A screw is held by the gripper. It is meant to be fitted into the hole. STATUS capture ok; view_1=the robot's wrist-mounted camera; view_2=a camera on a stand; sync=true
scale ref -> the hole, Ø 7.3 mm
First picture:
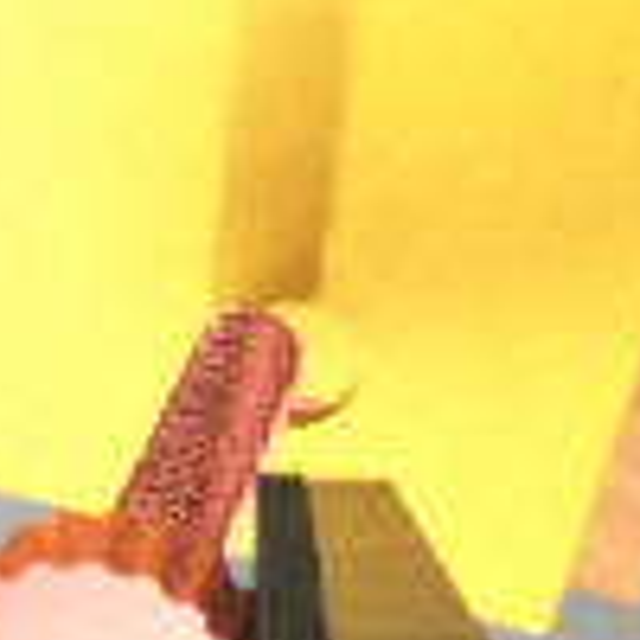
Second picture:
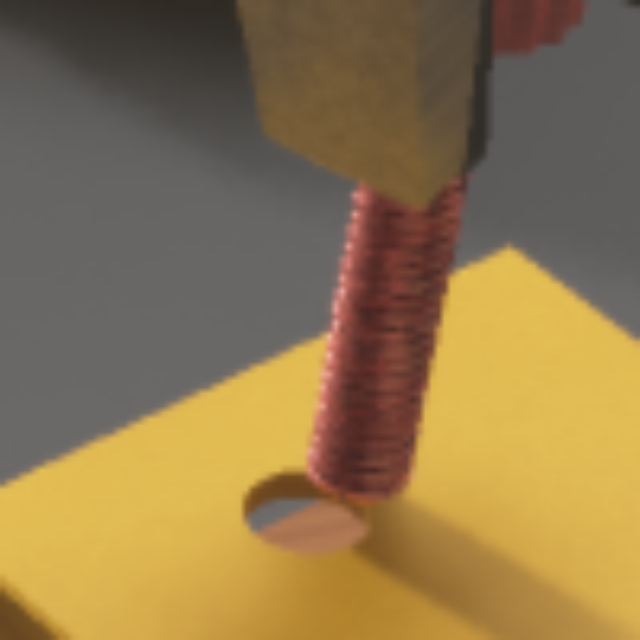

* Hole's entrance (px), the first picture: x=294, y=366
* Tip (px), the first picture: x=250, y=355
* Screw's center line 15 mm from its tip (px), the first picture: x=190, y=487
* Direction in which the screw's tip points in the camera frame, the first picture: [0.19, -0.50, 0.85]
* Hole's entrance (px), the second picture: x=307, y=511
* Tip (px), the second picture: x=357, y=474
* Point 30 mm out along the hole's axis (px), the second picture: x=354, y=70
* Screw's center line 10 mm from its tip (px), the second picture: x=386, y=321
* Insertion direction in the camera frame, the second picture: [0.02, 0.71, 0.70]
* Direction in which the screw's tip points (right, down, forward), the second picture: [-0.06, 0.77, 0.63]
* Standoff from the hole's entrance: 2.2 mm
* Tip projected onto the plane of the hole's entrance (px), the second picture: x=354, y=504
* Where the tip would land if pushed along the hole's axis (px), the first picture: x=253, y=337

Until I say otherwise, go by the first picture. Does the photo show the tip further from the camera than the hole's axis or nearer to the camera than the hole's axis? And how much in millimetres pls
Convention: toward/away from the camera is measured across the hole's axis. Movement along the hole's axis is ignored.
1.3 mm nearer

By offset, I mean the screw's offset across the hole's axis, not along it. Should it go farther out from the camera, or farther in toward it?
Farther out from the camera, 1.3 mm.

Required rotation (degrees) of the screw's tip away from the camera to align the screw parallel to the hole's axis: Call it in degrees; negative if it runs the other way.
1

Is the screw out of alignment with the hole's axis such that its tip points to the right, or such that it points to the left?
Right

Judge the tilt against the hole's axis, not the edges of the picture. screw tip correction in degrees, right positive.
-7

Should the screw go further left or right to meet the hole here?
right

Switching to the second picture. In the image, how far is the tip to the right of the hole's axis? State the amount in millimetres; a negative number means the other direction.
2.5

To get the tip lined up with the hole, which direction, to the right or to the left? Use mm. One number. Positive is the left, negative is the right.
2.5
